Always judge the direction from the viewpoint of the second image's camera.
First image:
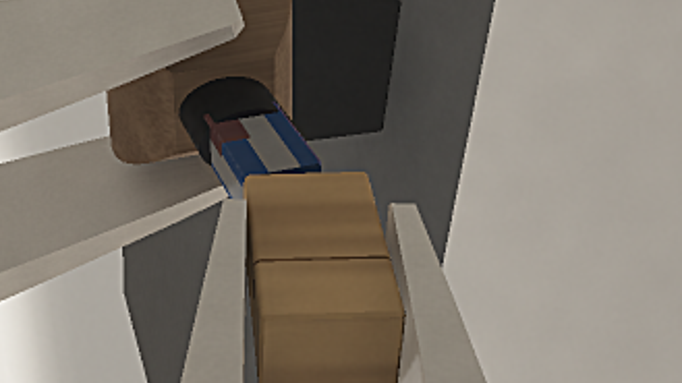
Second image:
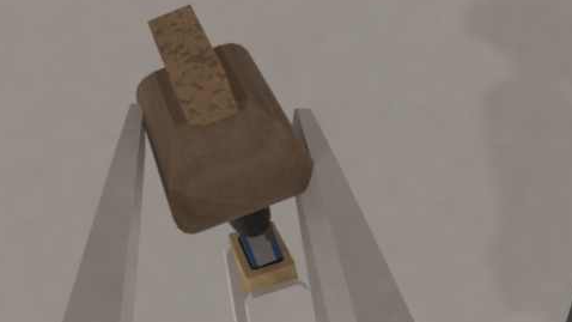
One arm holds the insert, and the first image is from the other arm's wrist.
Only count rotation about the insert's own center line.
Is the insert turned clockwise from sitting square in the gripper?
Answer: no
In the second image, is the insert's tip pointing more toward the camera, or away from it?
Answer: away
